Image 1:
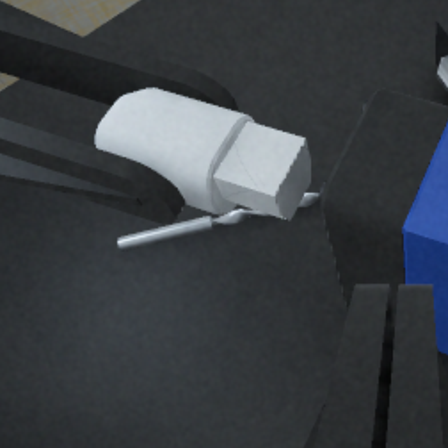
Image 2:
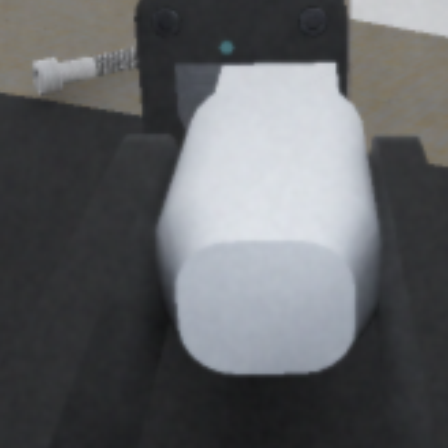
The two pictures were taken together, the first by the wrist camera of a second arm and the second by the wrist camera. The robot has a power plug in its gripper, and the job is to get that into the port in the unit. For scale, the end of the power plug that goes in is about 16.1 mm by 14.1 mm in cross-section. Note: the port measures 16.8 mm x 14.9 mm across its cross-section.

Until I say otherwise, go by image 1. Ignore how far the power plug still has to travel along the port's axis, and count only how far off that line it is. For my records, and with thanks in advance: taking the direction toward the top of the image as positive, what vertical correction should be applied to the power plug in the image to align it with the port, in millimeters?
+5.4 mm
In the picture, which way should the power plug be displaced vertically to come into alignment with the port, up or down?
Up
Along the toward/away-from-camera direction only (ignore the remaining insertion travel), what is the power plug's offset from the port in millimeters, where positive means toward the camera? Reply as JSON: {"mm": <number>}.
{"mm": 8.2}
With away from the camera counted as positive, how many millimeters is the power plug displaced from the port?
-8.2 mm
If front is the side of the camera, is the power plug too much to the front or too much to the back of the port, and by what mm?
Too much to the front, 8.2 mm.
